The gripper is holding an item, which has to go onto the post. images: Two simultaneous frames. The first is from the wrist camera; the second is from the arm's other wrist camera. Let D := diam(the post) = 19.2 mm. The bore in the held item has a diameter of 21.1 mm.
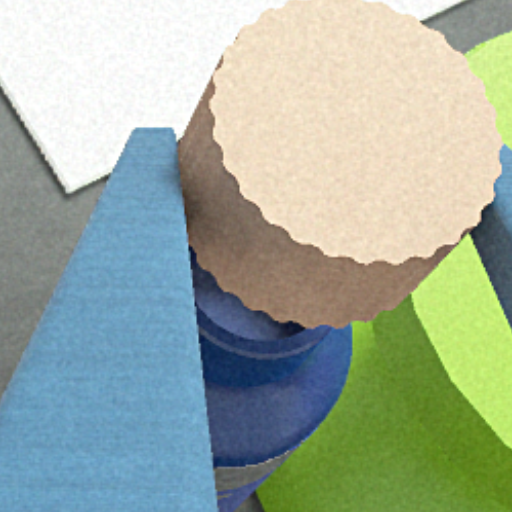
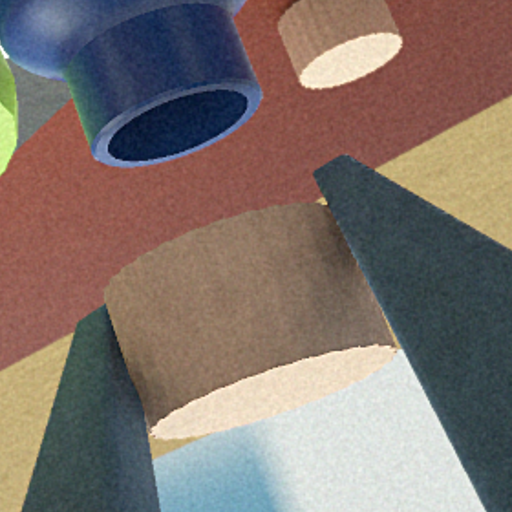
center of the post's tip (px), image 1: (257,266)
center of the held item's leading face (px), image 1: (305,197)
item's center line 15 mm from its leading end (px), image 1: (357,123)
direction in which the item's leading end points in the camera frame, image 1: [-0.16, 0.48, 0.86]
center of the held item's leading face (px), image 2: (221,257)
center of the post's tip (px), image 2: (177,127)
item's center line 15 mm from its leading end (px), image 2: (272,393)
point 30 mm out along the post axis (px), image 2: (276,391)
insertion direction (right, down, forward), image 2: [-0.28, -0.89, 0.35]
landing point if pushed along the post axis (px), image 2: (175,131)
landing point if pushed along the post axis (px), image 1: (263,258)

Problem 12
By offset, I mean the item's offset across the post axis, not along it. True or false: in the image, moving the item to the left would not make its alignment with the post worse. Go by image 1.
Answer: True

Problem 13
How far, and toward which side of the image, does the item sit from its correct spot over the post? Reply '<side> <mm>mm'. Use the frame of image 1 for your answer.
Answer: right 1mm

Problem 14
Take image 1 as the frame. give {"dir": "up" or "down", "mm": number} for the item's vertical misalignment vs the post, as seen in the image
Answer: {"dir": "up", "mm": 1}
